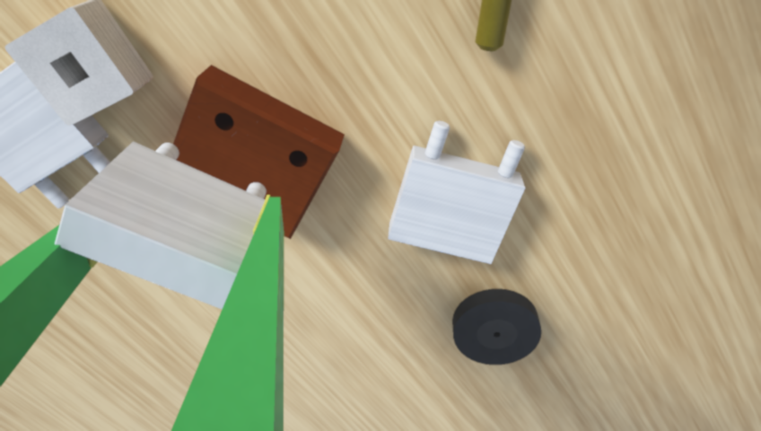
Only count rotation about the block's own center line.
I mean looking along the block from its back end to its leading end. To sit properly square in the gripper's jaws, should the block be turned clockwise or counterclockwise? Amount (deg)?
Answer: 27.8 degrees counterclockwise

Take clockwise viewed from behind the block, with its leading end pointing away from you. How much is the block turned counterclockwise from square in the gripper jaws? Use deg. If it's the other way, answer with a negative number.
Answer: -27.8

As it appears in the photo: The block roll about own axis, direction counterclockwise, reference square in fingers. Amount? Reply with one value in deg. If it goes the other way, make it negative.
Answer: -27.8

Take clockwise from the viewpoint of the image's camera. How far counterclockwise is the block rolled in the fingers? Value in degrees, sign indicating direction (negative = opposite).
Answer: -27.8
